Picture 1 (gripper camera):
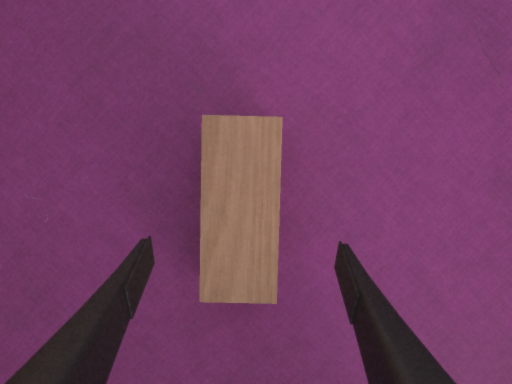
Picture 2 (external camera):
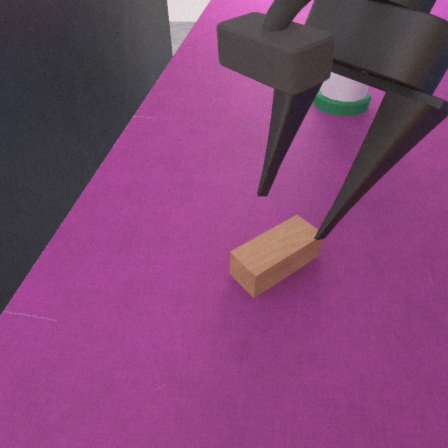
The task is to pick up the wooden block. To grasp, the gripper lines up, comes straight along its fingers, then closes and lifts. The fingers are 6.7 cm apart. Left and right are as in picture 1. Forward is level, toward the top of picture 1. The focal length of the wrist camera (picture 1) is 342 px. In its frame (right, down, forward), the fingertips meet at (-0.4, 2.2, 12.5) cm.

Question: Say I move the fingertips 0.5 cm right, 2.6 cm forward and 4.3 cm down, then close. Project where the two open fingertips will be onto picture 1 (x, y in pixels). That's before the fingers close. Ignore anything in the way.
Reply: (188, 175) and (326, 178)

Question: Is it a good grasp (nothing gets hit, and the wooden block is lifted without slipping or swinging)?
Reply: Yes.
